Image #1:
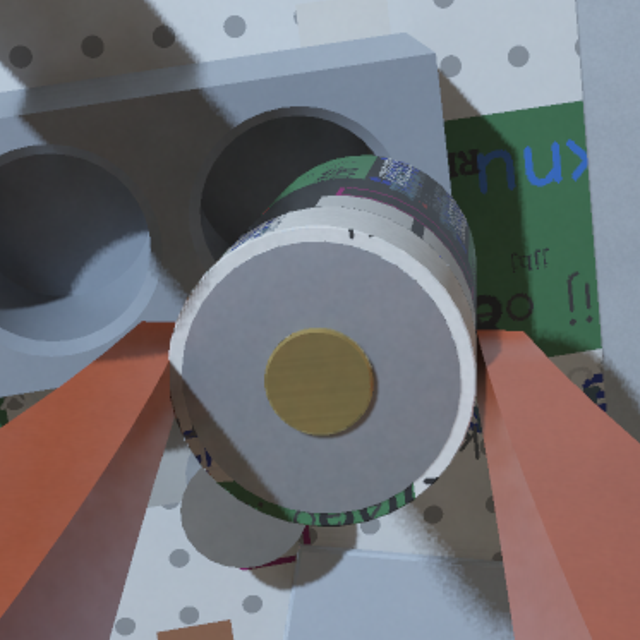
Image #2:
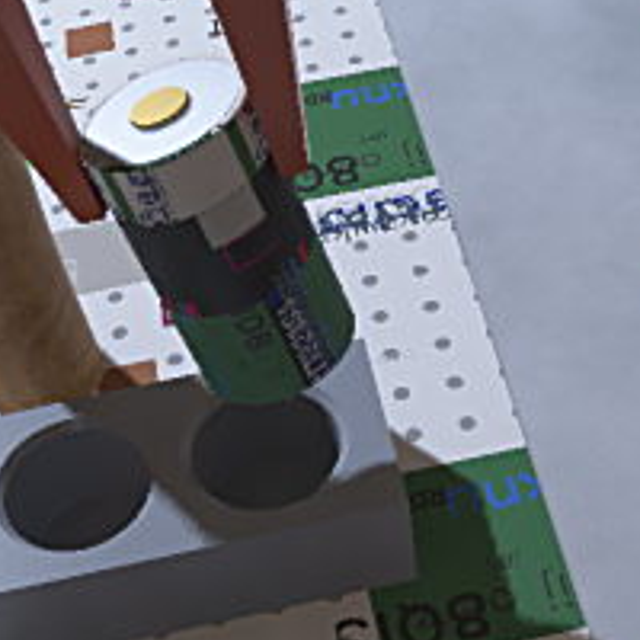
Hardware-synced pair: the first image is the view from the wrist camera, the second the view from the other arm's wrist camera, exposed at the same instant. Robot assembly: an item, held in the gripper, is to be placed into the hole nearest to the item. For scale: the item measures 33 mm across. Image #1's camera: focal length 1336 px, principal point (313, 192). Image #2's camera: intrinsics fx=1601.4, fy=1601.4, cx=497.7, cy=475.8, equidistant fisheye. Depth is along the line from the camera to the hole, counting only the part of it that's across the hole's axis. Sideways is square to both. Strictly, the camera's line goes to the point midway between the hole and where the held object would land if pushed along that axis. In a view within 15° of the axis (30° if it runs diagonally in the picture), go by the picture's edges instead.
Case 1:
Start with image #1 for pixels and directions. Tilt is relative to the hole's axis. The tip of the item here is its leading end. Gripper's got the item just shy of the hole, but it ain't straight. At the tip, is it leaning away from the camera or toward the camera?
Away
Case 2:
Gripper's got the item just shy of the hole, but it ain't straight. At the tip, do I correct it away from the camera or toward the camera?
Toward
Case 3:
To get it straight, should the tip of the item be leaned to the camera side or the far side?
Lean it 10° to the camera side.
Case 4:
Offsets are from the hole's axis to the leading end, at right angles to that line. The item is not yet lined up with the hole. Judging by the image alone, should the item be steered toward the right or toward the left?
Toward the left
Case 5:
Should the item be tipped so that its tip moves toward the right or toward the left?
Its tip should move toward the left.
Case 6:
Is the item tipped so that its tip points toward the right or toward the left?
Its tip points toward the right.
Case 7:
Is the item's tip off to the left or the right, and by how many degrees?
The right, 10°
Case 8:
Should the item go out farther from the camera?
No
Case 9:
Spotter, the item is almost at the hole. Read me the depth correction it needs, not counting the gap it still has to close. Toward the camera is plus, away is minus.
+3.0 mm
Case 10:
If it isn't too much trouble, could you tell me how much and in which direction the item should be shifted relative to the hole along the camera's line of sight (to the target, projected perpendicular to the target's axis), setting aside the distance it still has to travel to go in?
3.0 mm toward the camera
